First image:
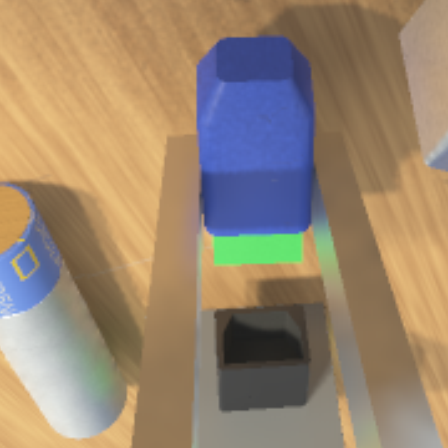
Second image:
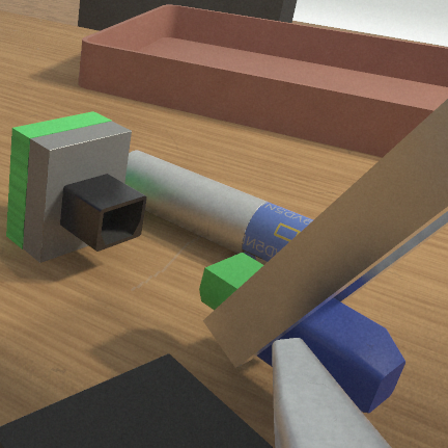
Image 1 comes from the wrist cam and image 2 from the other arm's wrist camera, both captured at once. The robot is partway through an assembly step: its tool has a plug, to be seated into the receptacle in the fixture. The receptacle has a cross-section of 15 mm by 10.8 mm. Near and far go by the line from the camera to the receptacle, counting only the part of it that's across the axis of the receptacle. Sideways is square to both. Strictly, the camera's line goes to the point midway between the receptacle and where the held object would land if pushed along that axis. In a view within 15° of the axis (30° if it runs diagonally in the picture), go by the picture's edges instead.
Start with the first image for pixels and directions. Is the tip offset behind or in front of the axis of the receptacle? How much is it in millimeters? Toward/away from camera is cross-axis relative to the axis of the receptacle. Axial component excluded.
1.4 mm in front
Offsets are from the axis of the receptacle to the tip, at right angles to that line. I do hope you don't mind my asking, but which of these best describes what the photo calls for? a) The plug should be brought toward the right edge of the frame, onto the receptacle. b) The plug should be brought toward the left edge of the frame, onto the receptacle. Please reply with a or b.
a
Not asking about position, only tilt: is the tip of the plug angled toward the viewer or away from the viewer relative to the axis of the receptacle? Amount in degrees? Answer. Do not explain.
1.3° toward
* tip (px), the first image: (257, 240)
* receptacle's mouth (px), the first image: (261, 336)
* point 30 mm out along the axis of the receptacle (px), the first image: (263, 242)
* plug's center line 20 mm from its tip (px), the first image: (255, 159)
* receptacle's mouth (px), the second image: (121, 223)
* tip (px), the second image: (218, 277)
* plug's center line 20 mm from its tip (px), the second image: (291, 325)
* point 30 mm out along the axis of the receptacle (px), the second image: (206, 278)
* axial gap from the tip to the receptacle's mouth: 32.4 mm
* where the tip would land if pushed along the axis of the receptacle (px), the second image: (125, 218)
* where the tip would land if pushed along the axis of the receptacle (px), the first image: (255, 342)
